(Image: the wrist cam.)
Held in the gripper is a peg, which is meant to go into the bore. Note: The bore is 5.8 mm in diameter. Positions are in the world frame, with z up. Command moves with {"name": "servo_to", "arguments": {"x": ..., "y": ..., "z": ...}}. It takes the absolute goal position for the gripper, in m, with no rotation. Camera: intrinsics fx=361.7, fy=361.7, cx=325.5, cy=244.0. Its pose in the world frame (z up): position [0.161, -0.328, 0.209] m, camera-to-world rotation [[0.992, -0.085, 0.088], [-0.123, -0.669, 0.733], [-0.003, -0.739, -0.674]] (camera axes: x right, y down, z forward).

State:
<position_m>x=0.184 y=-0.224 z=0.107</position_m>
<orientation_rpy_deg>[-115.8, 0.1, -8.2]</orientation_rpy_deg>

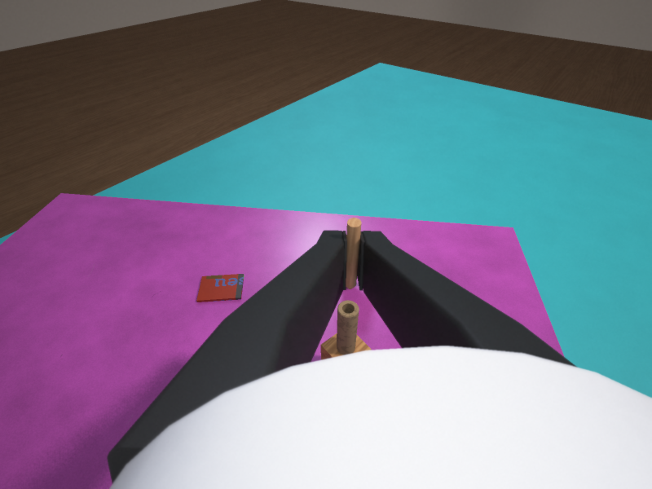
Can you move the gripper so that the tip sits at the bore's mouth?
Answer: {"name": "servo_to", "arguments": {"x": 0.185, "y": -0.220, "z": 0.087}}
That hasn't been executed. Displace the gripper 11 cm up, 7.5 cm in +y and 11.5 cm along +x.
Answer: {"name": "servo_to", "arguments": {"x": 0.299, "y": -0.149, "z": 0.217}}
